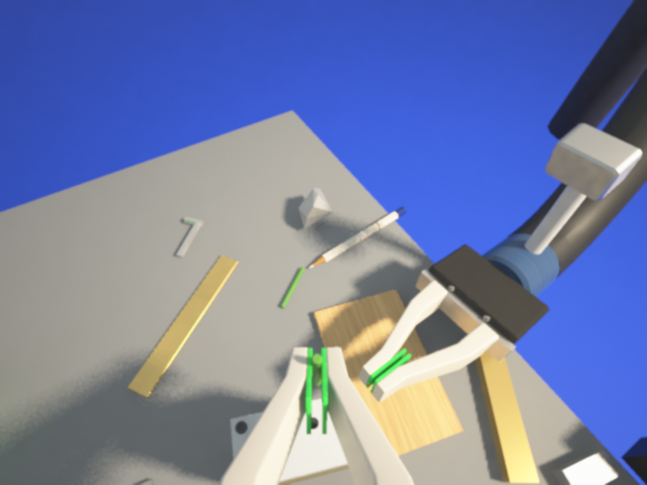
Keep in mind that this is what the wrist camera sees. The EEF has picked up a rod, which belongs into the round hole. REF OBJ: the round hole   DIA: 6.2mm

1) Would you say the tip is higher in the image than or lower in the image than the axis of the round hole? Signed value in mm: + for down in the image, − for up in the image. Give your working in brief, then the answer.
Tip at [317, 382], round hole at [313, 423]
Gap along the axis ≈ 5.0 mm
Pushed straight in, it lands at [316, 384]
Its miss has a component of 38.7 px up in the image
Scale that way ≈ 1.91 px/mm
Offset = 38.7 / 1.91 = 20.3 mm
Final answer: -20.3

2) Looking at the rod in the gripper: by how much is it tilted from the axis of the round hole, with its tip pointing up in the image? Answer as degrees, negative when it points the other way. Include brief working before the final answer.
Tip at [317, 382]
30 mm back along its center line: [316, 368]
If it were straight, that would be at [318, 367]
The difference has a component of 0.8 px down in the image
At about 2.06 px/mm, that's 0.8 / 2.06 = 0.4 mm
Its back end leans asin(0.4 / 30) = 1° that way, so its tip points up in the image
Final answer: 1

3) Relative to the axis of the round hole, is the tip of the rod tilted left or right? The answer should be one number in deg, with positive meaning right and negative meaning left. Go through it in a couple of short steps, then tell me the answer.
Tip at [317, 382]
30 mm back along its center line: [316, 368]
If it were straight, that would be at [318, 367]
The difference has a component of 1.4 px left
At about 2.03 px/mm, that's 1.4 / 2.03 = 0.7 mm
Its back end leans asin(0.7 / 30) = 1° that way, so its tip points right
Final answer: 1

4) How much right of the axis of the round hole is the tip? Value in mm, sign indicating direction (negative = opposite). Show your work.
Tip at [317, 382], round hole at [313, 423]
Gap along the axis ≈ 5.0 mm
Pushed straight in, it lands at [316, 384]
Its miss has a component of 3.0 px right
Scale that way ≈ 1.78 px/mm
Offset = 3.0 / 1.78 = 1.7 mm
Final answer: 1.7

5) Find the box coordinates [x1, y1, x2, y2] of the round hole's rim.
[307, 417, 319, 429]

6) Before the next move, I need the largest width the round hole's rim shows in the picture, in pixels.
12 px

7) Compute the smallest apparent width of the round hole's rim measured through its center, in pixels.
11 px

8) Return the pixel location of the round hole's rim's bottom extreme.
[313, 429]

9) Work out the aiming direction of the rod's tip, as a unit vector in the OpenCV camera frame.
[-0.01, 0.54, 0.84]

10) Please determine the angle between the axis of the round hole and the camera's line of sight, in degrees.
7°

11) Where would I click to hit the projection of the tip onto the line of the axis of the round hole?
[313, 421]
